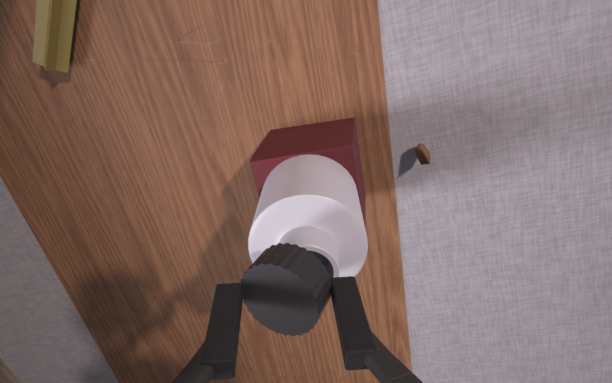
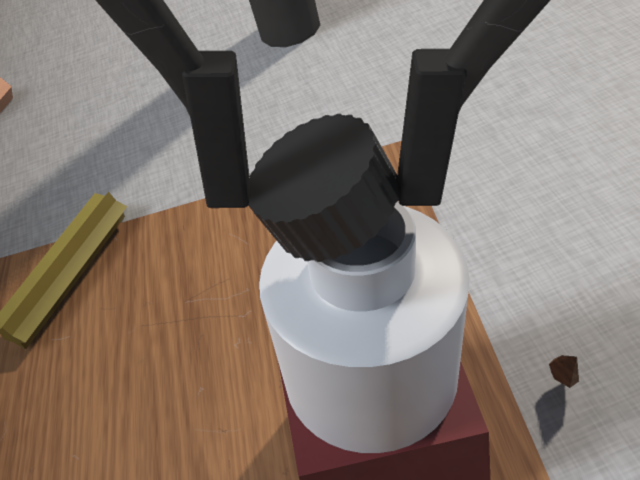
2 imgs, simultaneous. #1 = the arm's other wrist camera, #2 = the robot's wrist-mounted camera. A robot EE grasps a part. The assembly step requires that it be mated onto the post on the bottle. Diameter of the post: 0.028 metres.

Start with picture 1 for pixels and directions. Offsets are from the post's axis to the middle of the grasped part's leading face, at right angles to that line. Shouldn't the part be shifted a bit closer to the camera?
No

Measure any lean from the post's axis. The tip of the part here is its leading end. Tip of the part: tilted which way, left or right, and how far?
21° to the right
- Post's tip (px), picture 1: [306, 272]
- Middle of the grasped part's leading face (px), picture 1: [294, 278]
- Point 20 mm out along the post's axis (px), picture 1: [305, 306]
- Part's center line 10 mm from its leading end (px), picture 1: [283, 293]
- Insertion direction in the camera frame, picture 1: [0.03, -0.44, 0.90]
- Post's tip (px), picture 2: [358, 229]
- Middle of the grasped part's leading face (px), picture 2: [336, 206]
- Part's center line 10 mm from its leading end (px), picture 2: [317, 179]
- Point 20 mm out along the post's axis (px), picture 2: [353, 169]
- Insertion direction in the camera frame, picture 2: [0.10, 0.66, 0.75]
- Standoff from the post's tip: 6 mm
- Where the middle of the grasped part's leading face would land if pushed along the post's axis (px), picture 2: [338, 224]
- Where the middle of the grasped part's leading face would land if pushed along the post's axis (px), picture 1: [294, 268]
